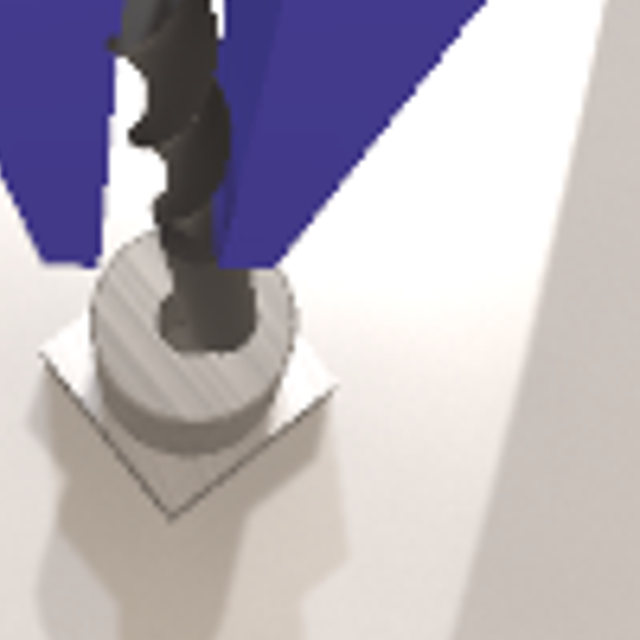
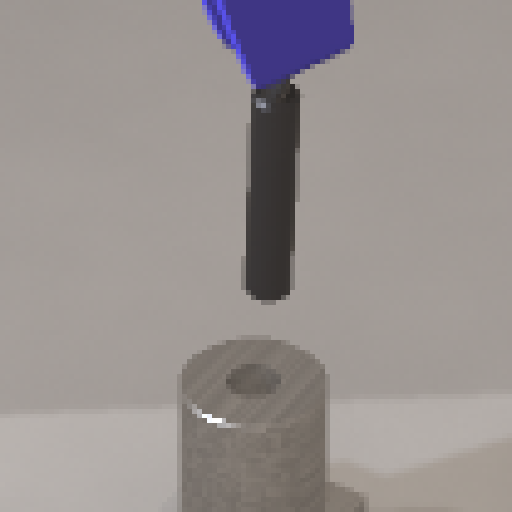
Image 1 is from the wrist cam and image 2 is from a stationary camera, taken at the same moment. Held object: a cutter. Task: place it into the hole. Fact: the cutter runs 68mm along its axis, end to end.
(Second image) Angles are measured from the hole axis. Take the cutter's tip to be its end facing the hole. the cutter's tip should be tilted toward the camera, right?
yes
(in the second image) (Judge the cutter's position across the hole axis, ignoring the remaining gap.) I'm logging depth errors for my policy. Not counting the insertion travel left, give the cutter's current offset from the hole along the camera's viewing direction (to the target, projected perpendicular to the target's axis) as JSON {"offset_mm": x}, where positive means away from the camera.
{"offset_mm": 2.8}
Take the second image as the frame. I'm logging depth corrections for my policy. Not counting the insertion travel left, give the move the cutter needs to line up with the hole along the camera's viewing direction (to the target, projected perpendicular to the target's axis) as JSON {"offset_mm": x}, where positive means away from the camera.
{"offset_mm": -2.8}
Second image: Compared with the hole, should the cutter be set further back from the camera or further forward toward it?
Further forward
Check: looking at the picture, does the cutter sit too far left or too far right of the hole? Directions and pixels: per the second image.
Too far right
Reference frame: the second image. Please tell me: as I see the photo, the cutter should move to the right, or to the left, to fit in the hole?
To the left
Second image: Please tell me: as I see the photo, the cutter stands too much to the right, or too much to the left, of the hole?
Too much to the right
